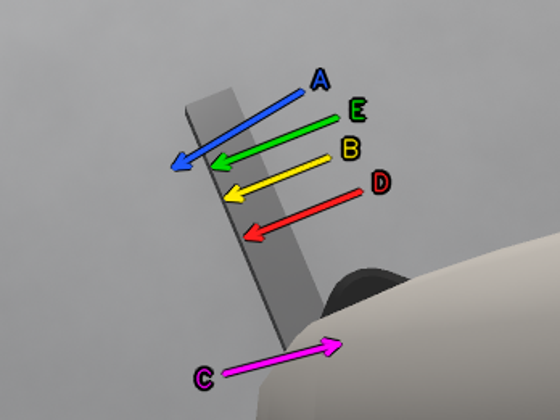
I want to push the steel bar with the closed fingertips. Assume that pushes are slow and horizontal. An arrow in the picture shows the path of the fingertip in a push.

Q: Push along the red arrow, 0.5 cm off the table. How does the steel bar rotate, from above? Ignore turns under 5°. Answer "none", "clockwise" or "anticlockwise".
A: clockwise
